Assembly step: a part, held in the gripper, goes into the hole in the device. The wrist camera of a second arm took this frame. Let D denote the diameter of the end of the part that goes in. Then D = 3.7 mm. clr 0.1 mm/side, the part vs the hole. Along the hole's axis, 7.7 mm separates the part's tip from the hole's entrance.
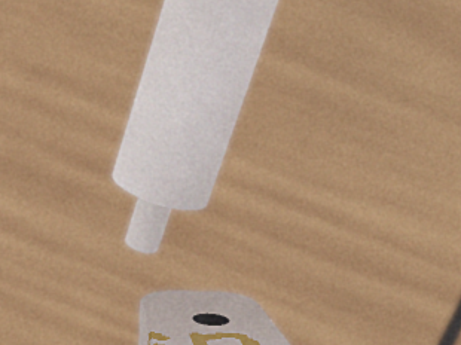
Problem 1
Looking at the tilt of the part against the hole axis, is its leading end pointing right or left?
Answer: Left
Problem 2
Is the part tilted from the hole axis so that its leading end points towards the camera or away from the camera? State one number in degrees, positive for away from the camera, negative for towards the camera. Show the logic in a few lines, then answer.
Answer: If it were straight, the part would be seen about 76° from end-on
It's seen about 67° from end-on
Its back end leans 76 - 67 = 9° towards the camera, so its leading end points away from the camera
Answer: +9
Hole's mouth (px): [210, 319]
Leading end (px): [141, 245]
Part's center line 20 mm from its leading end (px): [198, 67]
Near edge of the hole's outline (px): [211, 325]
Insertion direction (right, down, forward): [-0.01, 0.99, 0.12]
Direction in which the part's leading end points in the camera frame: [-0.26, 0.92, 0.31]
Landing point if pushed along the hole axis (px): [139, 315]
